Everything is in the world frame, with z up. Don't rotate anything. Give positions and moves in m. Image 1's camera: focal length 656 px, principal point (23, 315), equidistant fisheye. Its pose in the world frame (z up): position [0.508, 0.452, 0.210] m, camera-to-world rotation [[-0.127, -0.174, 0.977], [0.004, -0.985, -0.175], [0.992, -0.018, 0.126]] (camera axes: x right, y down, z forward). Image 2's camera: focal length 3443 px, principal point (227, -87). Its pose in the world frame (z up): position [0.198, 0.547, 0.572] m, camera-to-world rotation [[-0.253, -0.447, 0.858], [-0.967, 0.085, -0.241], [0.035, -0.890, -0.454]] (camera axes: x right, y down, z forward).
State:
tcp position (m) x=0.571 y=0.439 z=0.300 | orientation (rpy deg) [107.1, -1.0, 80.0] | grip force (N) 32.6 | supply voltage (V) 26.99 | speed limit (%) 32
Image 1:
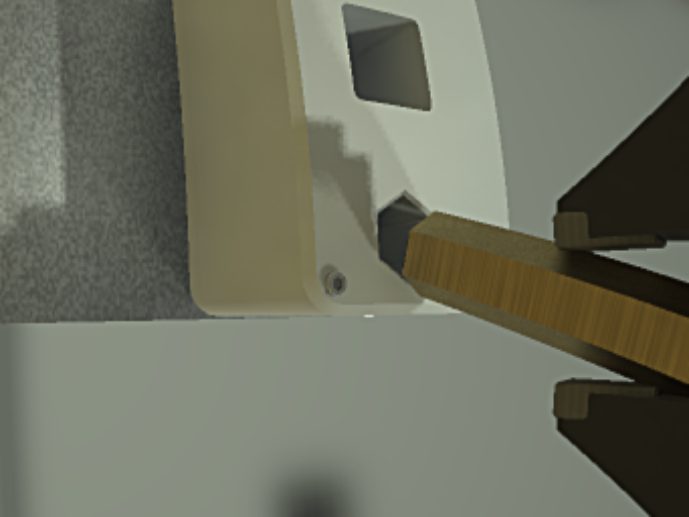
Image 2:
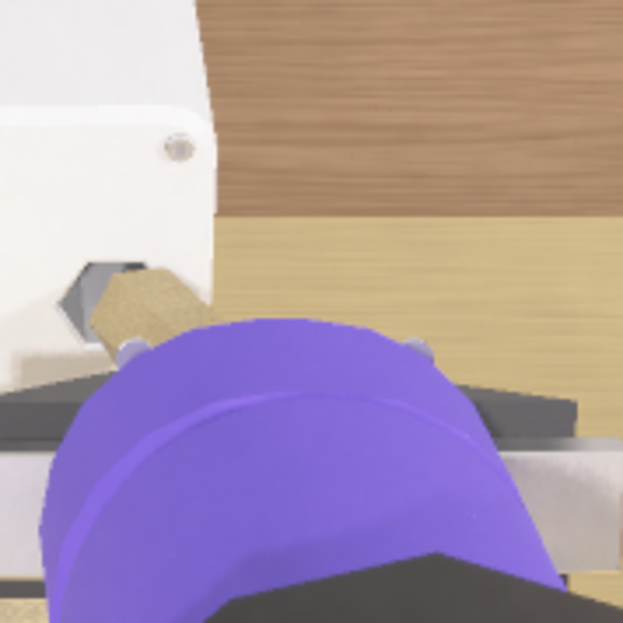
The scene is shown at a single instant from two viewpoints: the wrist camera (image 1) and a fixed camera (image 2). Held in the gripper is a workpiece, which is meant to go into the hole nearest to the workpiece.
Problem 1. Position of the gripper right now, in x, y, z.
x=0.571 y=0.439 z=0.300
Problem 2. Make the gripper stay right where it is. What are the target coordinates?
x=0.571 y=0.439 z=0.300
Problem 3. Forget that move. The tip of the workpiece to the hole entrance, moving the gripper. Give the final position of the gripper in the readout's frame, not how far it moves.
x=0.575 y=0.442 z=0.299
